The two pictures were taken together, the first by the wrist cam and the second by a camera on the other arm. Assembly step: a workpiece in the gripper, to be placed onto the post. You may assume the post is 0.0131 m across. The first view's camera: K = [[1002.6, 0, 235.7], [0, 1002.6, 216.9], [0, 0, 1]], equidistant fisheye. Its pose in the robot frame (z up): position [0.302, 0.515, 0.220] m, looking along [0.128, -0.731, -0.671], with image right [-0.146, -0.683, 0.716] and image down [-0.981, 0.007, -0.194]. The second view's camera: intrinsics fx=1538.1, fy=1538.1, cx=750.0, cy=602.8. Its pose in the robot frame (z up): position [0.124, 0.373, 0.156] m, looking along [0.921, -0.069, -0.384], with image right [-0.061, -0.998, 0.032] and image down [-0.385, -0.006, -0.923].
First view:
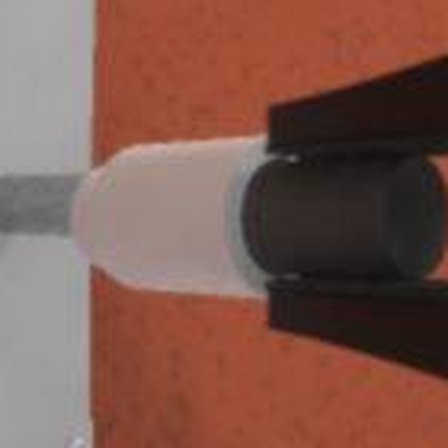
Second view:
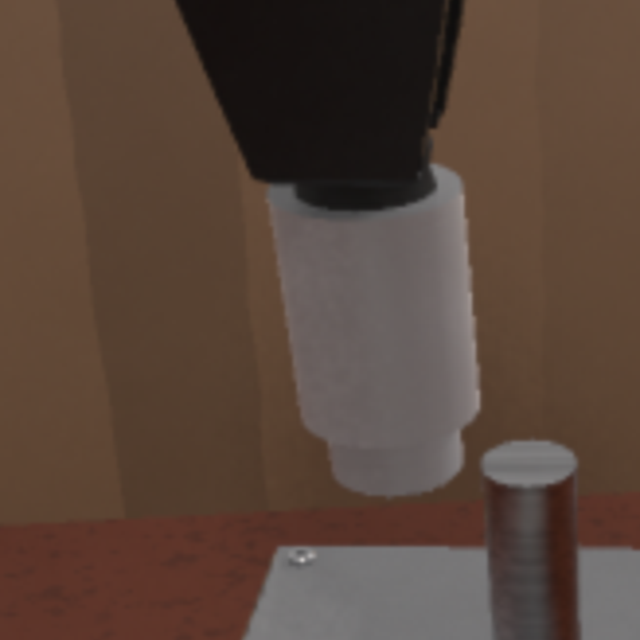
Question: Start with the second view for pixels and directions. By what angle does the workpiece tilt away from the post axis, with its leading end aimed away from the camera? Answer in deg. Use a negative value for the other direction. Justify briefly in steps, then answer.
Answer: If it were straight, the workpiece would be seen about 61° from end-on
It's seen about 62° from end-on
Its rear end leans 62 - 61 = 1° away from the camera, so its leading end points towards the camera
=> -1
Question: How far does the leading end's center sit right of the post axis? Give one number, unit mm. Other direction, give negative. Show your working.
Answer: Leading end at x=398, y=465, post at x=529, y=462
Gap along the axis ≈ 0.4 mm
Pushed straight on, it lands at x=398, y=468
Its miss has a component of 130.7 px left
Scale that way ≈ 7.41 px/mm
Offset = 130.7 / 7.41 = 17.6 mm
=> -17.6
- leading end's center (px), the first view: x=110, y=217
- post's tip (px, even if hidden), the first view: x=184, y=206
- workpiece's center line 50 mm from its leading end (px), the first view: x=346, y=217
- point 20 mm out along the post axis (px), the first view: x=267, y=207
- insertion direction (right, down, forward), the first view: [-0.73, -0.02, 0.68]
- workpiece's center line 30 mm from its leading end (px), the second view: x=373, y=254
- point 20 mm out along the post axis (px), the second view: x=523, y=329
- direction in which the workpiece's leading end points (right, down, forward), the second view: [-0.03, 0.83, 0.56]
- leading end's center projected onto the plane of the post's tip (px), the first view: x=109, y=217
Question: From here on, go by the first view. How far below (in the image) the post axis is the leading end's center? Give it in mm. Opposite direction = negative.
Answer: 2.1
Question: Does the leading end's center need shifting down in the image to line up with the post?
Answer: no
